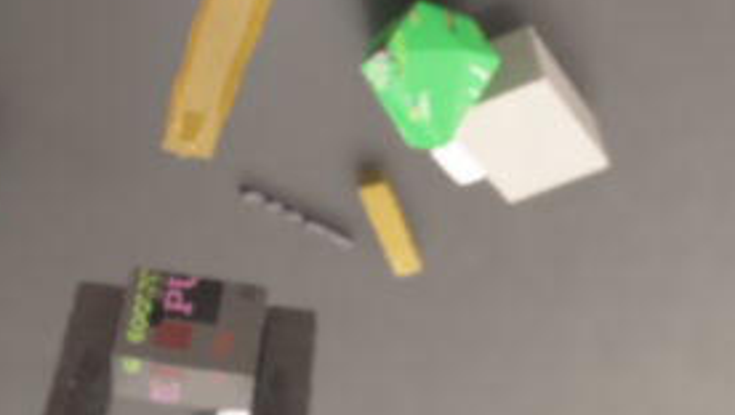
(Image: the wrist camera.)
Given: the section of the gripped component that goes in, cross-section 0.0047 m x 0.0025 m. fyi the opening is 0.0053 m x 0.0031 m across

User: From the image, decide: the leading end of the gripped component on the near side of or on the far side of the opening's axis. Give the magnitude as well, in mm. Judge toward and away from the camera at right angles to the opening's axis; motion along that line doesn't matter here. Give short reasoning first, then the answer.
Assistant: Tip at (184, 142), opening at (155, 312)
Gap along the axis ≈ 64.3 mm
Pushed straight in, it lands at (175, 337)
Its miss has a component of 26.3 px to the near side
Scale that way ≈ 5.7 px/mm
Offset = 26.3 / 5.7 = 4.6 mm
Answer: 4.6 mm to the near side
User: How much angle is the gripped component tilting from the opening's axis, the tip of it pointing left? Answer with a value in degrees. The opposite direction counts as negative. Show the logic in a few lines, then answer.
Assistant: Tip at (184, 142)
30 mm back along its center line: (229, 16)
If it were straight, that would be at (191, 6)
The difference has a component of 38.0 px right
At about 8.64 px/mm, that's 38.0 / 8.64 = 4.4 mm
Its back end leans asin(4.4 / 30) = 8° that way, so its tip points left
Answer: 8
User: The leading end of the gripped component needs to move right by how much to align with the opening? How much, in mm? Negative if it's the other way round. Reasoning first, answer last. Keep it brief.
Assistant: Tip at (184, 142), opening at (155, 312)
Gap along the axis ≈ 64.3 mm
Pushed straight in, it lands at (175, 337)
Its miss has a component of 20.6 px right
Scale that way ≈ 5.79 px/mm
Offset = 20.6 / 5.79 = 3.6 mm
Answer: -3.6
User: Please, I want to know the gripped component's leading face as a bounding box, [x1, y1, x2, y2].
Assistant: [174, 126, 195, 158]
